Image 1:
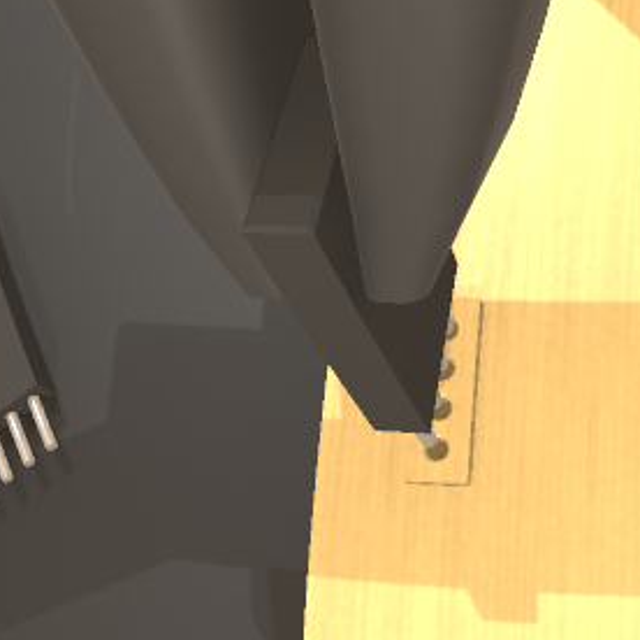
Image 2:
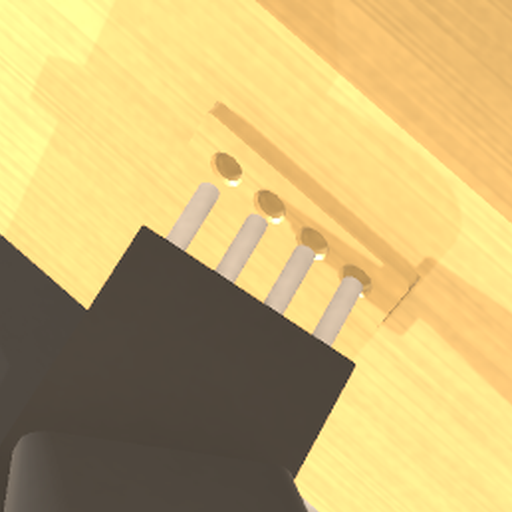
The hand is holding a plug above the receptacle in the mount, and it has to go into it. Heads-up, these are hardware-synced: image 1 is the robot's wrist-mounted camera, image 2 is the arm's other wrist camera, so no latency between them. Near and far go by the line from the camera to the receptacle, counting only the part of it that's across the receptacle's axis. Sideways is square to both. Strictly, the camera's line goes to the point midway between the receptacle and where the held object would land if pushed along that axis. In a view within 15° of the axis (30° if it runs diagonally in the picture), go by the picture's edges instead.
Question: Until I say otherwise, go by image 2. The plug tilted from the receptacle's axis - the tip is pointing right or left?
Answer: left
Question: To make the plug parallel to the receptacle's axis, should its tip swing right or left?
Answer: right
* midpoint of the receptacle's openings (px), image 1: (440, 387)
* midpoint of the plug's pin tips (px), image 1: (437, 382)
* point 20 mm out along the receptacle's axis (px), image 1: (363, 307)
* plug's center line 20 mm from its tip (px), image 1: (369, 251)
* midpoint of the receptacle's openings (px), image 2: (290, 225)
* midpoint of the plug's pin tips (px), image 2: (281, 238)
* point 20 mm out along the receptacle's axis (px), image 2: (99, 424)
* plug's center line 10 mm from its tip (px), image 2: (212, 353)
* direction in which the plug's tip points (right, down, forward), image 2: [0.44, -0.77, 0.45]
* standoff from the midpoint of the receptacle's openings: 1.2 mm
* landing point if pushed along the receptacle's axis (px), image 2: (292, 226)
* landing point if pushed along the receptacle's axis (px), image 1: (441, 386)
